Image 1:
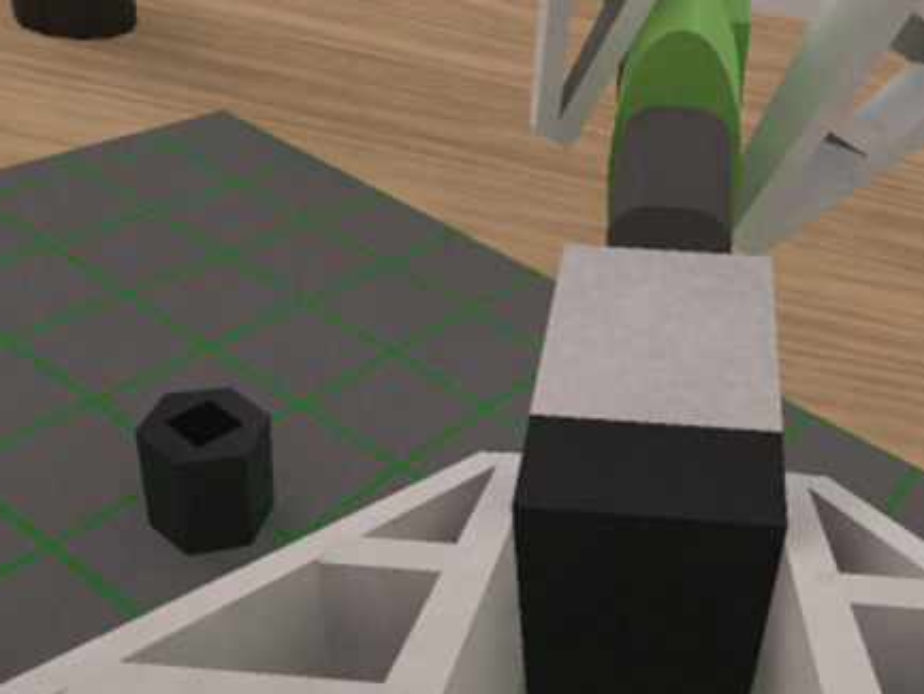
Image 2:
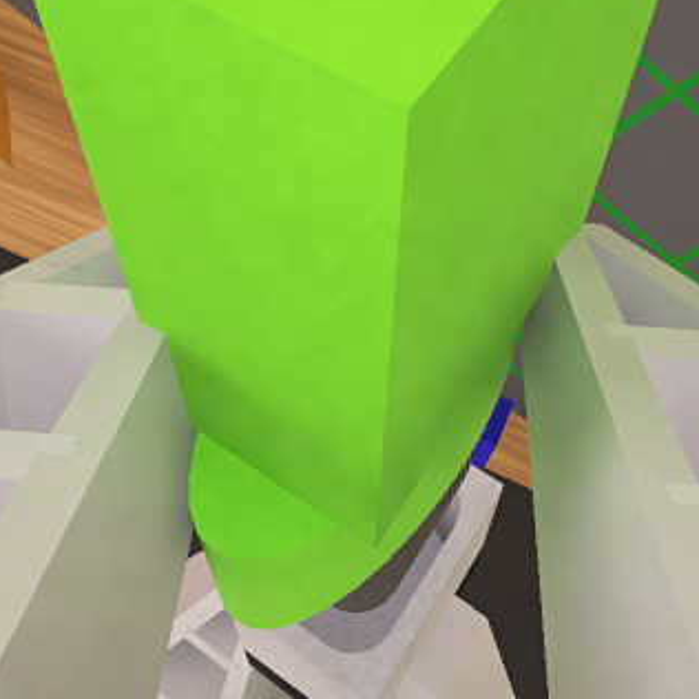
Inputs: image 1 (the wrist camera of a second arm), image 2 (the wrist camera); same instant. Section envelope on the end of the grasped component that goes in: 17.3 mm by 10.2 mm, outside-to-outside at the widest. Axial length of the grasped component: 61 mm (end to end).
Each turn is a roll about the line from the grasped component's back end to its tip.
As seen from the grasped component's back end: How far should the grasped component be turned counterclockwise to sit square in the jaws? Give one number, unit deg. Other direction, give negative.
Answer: 30
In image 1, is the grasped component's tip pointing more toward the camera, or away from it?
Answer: toward
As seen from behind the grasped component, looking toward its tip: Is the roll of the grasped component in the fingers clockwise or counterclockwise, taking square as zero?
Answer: clockwise
